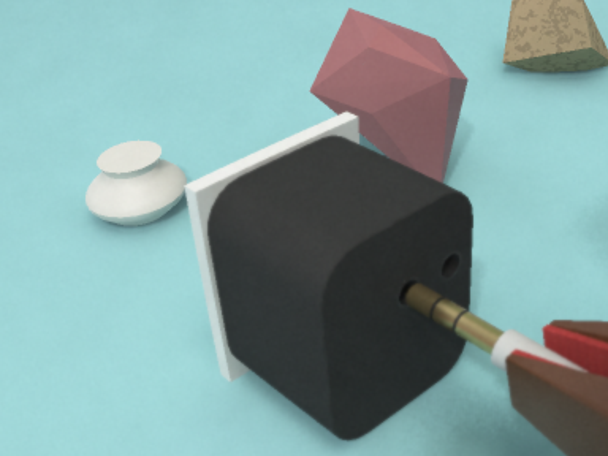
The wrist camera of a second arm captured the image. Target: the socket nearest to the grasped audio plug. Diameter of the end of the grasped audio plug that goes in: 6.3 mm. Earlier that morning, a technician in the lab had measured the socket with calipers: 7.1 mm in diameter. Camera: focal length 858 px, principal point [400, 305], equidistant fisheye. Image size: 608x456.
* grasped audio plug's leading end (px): [412, 293]
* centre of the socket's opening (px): [408, 292]
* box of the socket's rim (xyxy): [399, 279, 418, 304]
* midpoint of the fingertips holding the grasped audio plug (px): [531, 362]
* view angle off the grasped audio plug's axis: 56°
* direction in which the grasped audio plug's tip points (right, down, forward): [-0.71, -0.43, 0.56]
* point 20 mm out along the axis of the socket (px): [468, 327]
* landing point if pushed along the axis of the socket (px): [407, 290]
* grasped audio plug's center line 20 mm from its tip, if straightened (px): [472, 328]
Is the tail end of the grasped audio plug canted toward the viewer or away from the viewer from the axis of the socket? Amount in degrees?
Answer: 0°
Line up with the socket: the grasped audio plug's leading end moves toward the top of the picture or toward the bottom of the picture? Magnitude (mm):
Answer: 0 mm
